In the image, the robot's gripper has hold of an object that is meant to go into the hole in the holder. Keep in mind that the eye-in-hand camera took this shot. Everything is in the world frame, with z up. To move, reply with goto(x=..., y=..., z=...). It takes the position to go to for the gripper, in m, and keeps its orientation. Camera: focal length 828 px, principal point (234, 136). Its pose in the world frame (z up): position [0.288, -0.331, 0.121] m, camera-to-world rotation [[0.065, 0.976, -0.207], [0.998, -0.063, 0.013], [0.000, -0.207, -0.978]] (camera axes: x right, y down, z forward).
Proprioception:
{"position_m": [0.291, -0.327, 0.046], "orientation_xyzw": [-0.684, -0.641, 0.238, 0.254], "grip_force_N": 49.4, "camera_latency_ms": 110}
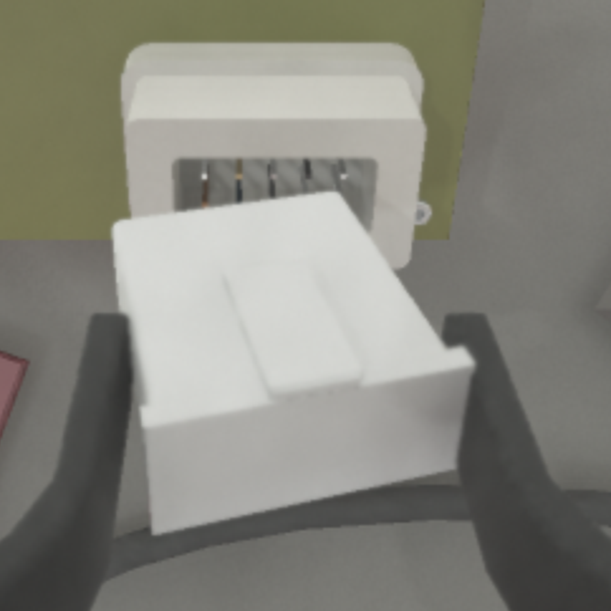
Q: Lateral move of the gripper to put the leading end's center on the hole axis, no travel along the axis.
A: goto(x=0.293, y=-0.322, z=0.044)
